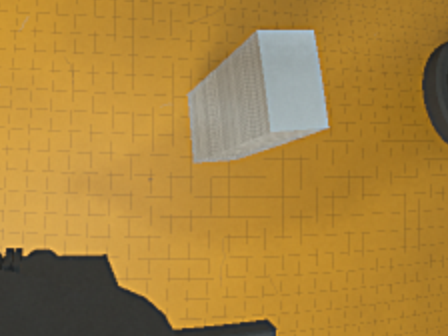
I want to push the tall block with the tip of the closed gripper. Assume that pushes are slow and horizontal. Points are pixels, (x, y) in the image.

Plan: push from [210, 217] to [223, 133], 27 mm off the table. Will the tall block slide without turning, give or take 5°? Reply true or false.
true
